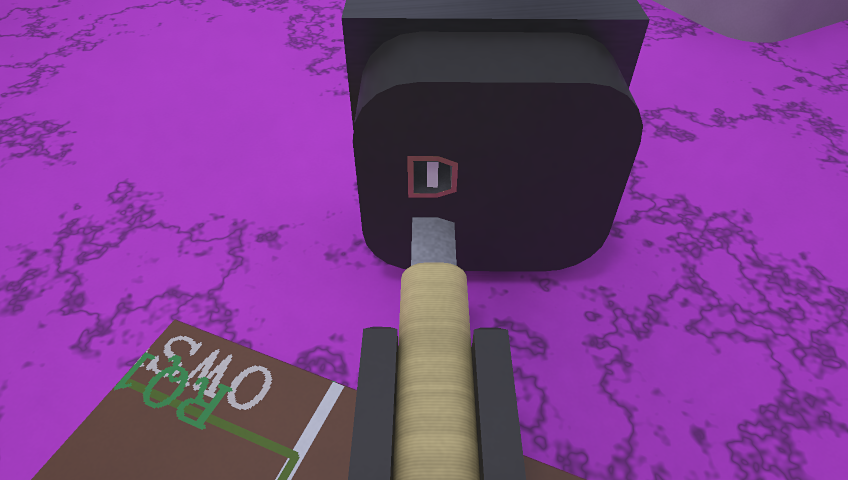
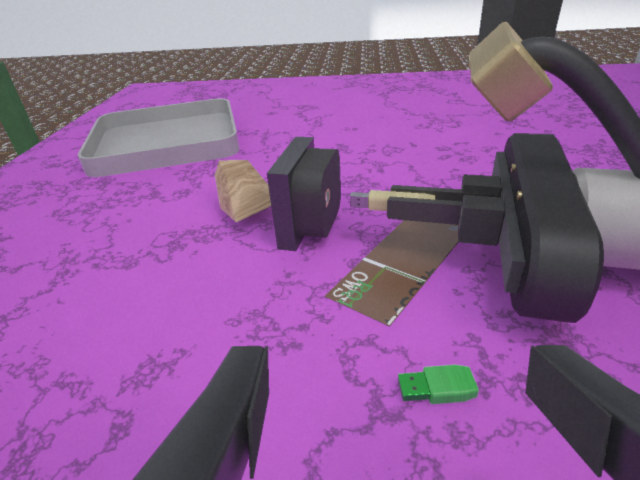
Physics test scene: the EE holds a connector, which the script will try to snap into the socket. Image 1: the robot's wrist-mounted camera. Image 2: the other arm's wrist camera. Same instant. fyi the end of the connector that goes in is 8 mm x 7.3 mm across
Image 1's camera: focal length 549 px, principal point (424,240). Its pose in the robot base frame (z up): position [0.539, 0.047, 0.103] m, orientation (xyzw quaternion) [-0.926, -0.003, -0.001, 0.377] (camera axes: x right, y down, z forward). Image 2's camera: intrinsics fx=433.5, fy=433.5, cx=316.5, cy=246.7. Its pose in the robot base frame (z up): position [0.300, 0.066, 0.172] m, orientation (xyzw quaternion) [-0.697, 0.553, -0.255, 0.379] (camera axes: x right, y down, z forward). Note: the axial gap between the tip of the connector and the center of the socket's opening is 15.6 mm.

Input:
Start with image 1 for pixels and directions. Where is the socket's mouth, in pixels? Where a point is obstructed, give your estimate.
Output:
(432,177)
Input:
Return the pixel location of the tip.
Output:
(433,232)
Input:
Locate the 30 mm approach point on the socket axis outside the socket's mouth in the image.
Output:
(433,296)
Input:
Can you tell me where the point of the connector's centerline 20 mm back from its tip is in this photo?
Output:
(434,325)
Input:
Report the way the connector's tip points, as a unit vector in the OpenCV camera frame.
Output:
[0.00, -0.71, 0.70]
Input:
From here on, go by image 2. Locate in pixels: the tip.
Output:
(351,198)
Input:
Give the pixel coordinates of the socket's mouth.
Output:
(327,196)
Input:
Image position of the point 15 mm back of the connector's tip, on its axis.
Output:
(374,200)
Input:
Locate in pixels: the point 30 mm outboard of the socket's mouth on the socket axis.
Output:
(373,200)
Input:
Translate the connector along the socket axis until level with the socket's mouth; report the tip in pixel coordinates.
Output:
(327,196)
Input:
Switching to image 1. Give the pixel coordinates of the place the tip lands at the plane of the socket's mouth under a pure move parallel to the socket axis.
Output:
(432,177)
